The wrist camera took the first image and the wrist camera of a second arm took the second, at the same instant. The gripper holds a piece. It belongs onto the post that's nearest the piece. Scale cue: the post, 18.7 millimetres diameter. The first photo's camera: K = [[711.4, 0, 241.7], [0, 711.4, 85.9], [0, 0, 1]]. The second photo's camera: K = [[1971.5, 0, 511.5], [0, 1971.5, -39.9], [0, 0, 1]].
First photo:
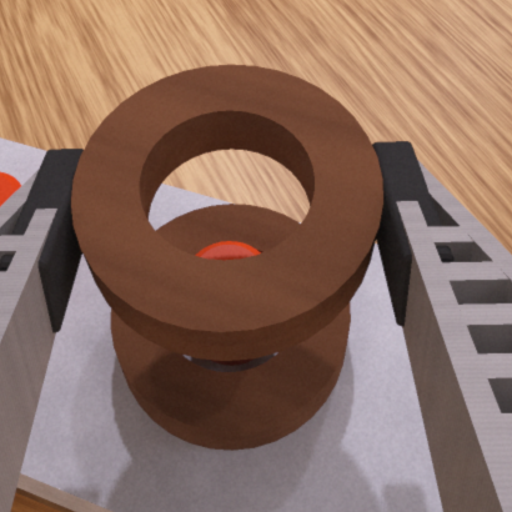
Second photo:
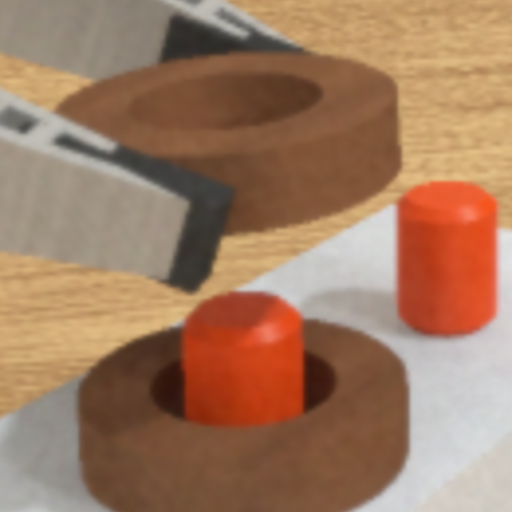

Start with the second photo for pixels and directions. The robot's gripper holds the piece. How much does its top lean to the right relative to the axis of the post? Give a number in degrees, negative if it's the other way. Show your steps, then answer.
Bottom at (232, 175)
10 mm back along its center line: (227, 113)
If it were straight, that would be at (230, 113)
The difference has a component of 3.2 px to the left
At about 6.62 px/mm, that's 3.2 / 6.62 = 0.5 mm
Its top leans asin(0.5 / 10) = 3° that way, so its bottom points to the right
So: -3
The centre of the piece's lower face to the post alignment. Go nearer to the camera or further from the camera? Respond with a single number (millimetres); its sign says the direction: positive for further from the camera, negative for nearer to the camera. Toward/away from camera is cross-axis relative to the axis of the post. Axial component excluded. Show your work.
The second photo: bottom at (232, 175), post at (241, 309)
The first photo: bottom at (229, 216), post at (227, 275)
Let g be the gap along the axis, d the offset away from the second photo's camera, and s the offset to the right in the second photo
s ≈ -0.8 mm
In the second photo it looks 20.3 mm out along the axis: 0.92 g + 0.4 d = 20.3
In the first photo it looks 1.3 mm across the axis (right is positive): -0.97 d - 0.25 s = 1.3
Solving: g = 22.6 mm, d = -1.1 mm
So: 1.1
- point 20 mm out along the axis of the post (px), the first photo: (223, 222)
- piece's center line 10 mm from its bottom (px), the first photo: (227, 186)
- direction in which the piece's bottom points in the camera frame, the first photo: [0.03, 0.65, 0.76]
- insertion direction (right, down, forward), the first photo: [0.03, 0.69, 0.73]
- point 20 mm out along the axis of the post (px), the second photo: (238, 189)
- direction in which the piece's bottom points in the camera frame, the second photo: [0.05, 0.97, 0.23]
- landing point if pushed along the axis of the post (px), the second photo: (236, 312)
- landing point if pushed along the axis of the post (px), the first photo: (234, 277)
